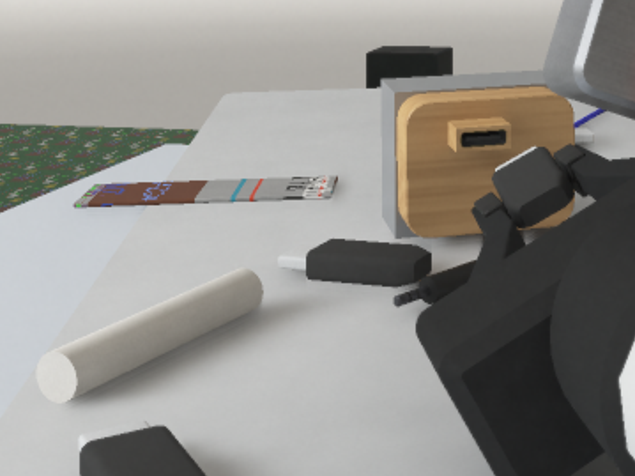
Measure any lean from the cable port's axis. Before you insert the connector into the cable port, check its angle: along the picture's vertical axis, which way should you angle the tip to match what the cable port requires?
Down
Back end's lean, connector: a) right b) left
b
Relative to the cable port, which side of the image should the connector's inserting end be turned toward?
Left
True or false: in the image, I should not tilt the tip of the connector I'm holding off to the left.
False
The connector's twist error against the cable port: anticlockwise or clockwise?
The twist error is anticlockwise.
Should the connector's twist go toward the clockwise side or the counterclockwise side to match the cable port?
clockwise
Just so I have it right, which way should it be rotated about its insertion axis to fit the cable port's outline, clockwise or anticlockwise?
Clockwise
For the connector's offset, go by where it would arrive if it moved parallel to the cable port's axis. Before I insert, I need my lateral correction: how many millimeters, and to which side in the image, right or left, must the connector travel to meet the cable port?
2.1 mm, left
